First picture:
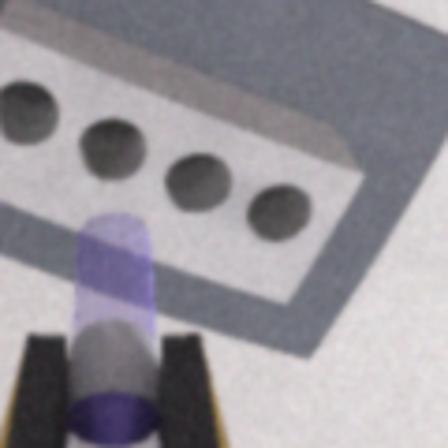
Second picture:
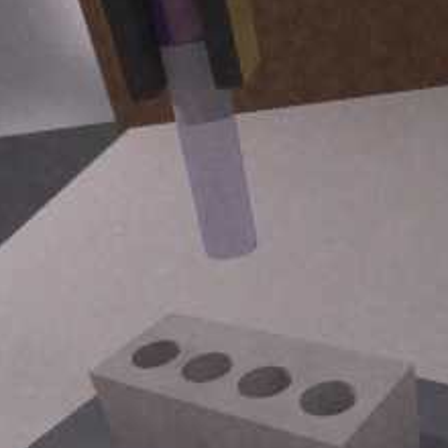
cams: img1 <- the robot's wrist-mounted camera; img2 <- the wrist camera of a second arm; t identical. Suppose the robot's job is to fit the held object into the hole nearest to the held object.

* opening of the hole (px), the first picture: (112, 150)
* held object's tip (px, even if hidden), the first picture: (114, 237)
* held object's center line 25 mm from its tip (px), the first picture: (113, 320)
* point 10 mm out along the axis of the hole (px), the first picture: (112, 167)
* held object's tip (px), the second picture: (232, 251)
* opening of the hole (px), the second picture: (264, 381)
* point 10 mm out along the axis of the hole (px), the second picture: (258, 353)
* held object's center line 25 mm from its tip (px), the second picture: (212, 152)
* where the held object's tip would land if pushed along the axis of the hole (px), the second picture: (263, 381)
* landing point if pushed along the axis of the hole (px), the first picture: (114, 150)
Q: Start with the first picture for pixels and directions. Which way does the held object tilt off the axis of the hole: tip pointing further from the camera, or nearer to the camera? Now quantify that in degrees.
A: nearer, 6.0 degrees
